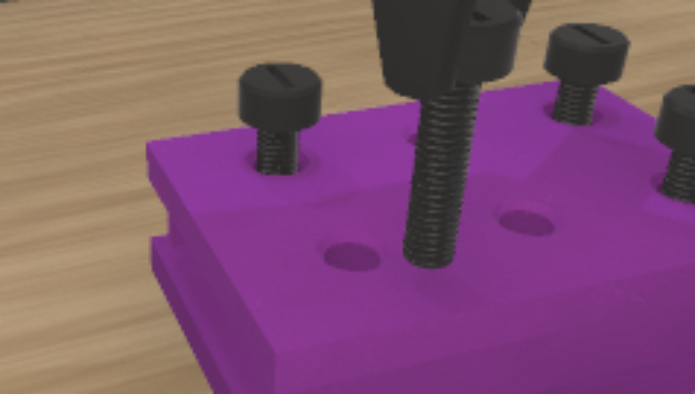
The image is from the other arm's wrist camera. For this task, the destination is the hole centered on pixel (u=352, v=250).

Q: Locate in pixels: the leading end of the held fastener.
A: [427, 255]
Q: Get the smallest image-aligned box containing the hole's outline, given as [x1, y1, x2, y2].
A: [324, 235, 381, 266]
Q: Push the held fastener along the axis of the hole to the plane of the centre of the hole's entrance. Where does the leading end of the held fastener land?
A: [424, 276]
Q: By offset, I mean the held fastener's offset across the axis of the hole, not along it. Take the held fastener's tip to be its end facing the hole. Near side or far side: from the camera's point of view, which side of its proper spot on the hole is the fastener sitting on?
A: Near side
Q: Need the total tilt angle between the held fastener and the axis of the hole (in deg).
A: 0
